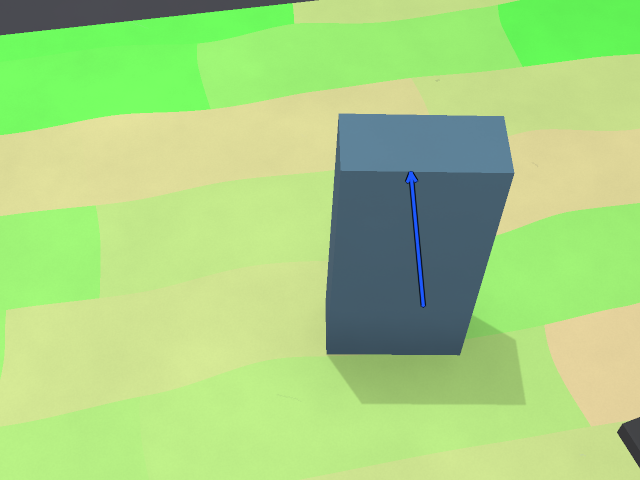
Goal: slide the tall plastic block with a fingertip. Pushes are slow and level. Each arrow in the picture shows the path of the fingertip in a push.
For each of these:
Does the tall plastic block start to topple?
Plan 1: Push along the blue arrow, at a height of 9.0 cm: Yes
